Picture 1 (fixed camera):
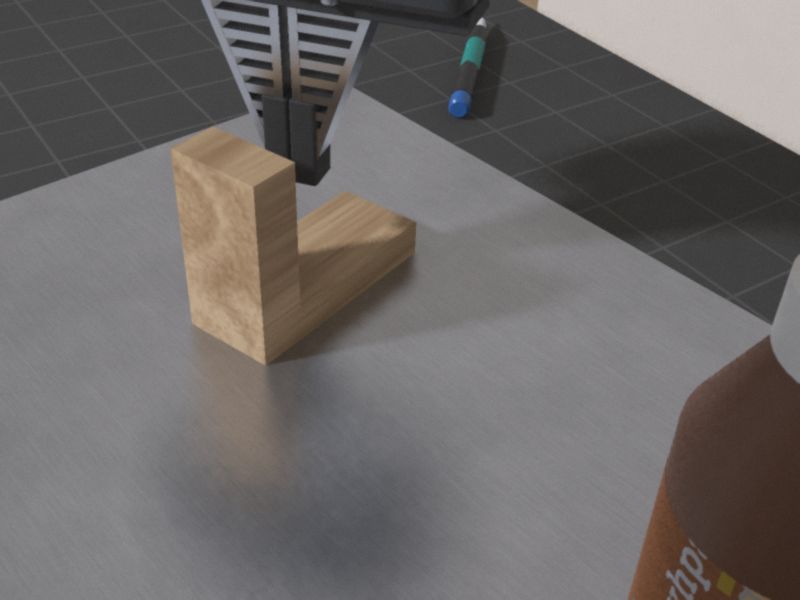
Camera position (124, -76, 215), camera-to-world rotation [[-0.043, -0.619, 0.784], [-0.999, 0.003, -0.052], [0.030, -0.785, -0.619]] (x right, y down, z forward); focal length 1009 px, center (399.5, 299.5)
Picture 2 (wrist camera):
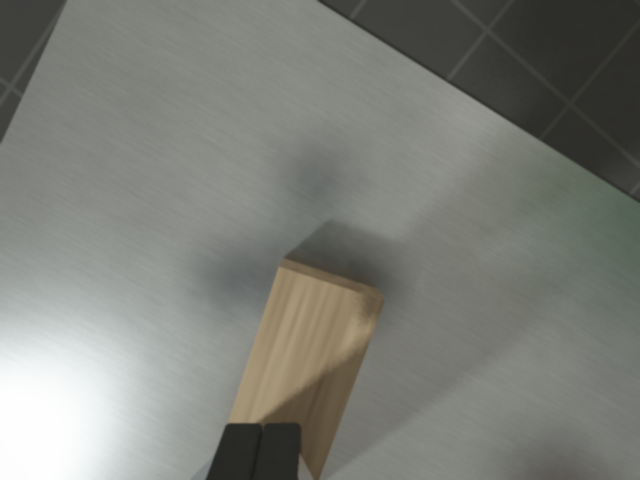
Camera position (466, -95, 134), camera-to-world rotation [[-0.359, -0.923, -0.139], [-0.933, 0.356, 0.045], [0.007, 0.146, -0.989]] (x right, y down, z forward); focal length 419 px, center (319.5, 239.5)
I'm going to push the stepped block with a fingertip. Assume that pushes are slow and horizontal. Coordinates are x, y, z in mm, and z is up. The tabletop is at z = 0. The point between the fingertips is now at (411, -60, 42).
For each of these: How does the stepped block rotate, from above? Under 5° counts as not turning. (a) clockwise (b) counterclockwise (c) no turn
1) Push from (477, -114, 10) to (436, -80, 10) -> c
